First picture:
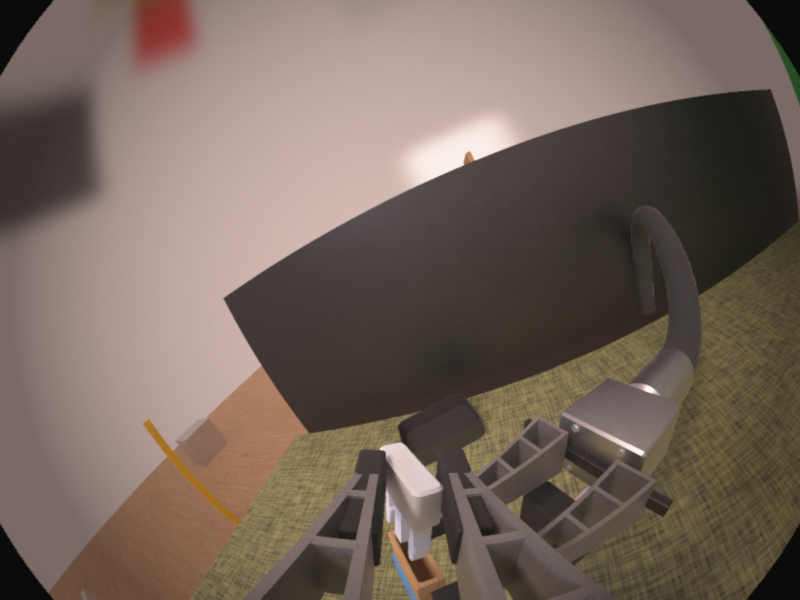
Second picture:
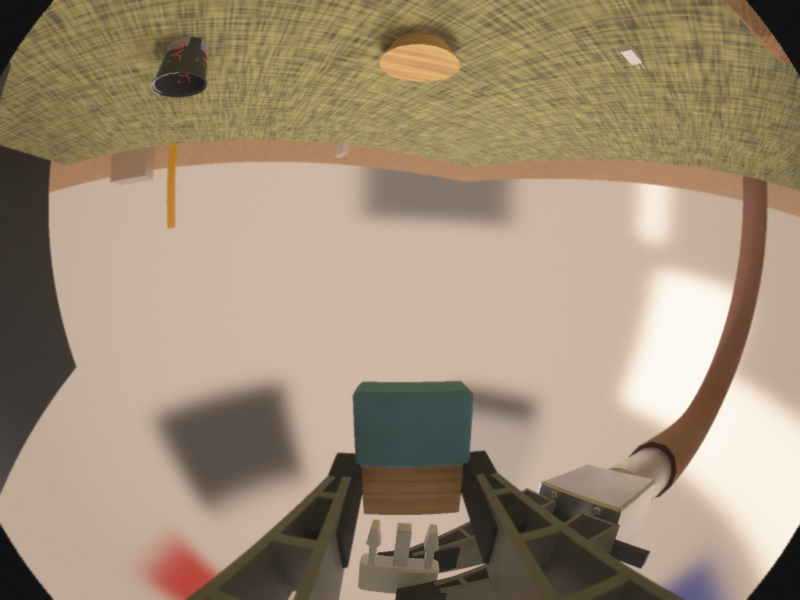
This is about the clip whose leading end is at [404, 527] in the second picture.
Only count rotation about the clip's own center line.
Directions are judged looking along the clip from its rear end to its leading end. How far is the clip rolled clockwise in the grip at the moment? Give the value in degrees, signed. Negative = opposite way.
-22

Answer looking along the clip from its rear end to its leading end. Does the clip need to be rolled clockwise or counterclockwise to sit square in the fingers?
Clockwise

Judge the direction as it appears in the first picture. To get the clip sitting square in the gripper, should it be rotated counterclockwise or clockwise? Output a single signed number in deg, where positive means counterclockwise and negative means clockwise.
-22

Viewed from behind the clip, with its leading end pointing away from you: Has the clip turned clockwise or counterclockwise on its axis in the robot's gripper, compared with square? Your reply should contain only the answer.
Counterclockwise
